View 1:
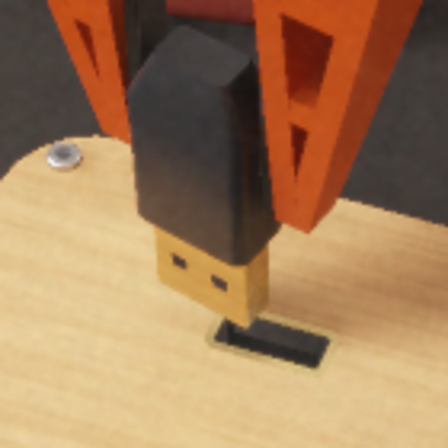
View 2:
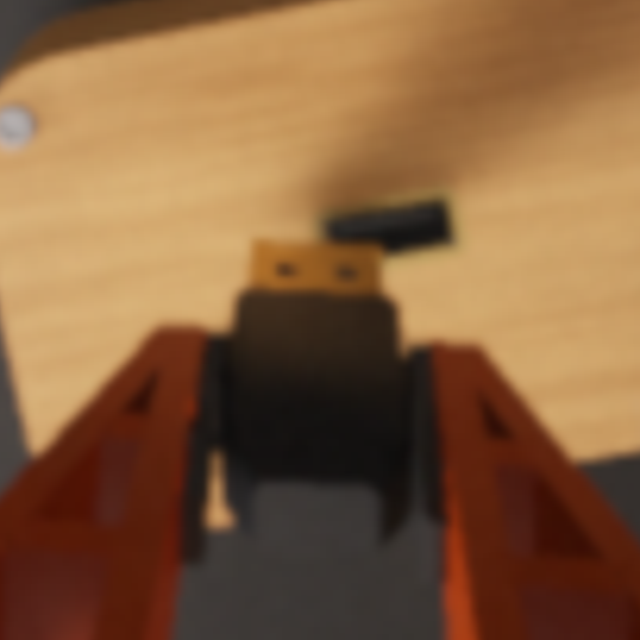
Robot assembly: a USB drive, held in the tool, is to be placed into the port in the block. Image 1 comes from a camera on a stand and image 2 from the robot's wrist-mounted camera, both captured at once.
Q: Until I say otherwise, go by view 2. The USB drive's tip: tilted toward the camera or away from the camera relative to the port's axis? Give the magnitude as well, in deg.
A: 1° toward
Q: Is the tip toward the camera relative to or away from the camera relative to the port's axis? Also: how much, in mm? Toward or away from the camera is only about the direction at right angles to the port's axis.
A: 0.9 mm away
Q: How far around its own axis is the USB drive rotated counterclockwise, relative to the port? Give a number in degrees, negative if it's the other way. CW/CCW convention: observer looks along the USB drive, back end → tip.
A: -14
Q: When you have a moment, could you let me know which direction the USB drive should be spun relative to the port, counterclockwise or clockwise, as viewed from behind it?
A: Counterclockwise
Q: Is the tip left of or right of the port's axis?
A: Left
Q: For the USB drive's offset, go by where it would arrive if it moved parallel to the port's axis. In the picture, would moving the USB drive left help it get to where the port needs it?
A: No
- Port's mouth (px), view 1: x=272, y=339
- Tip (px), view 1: x=213, y=292
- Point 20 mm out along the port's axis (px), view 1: x=271, y=216
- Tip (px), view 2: x=315, y=264
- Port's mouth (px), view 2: x=388, y=232
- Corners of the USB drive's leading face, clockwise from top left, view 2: x=250, y=237, x=381, y=244, x=379, y=292, x=249, y=285
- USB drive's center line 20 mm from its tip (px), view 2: x=316, y=389
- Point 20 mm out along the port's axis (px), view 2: x=398, y=342
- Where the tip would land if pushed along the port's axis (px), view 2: x=315, y=242
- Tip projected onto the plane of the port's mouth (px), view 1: x=214, y=319
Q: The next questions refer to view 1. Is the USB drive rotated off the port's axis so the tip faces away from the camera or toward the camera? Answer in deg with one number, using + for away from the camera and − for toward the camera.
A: 1
